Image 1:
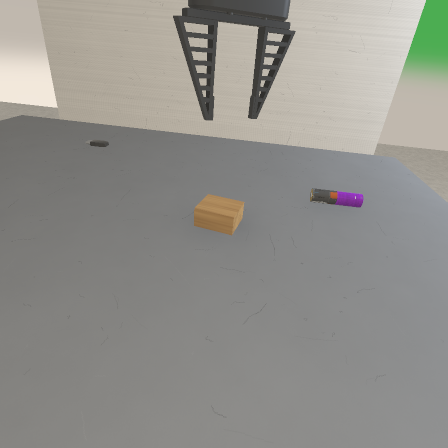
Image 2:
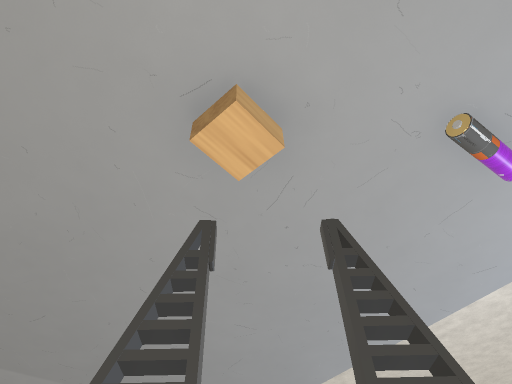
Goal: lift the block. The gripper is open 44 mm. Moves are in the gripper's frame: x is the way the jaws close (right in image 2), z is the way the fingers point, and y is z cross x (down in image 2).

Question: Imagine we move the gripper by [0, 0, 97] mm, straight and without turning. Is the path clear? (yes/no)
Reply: no

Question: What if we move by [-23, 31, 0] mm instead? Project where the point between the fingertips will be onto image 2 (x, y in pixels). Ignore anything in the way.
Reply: [218, 270]

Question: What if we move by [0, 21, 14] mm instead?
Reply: [265, 235]
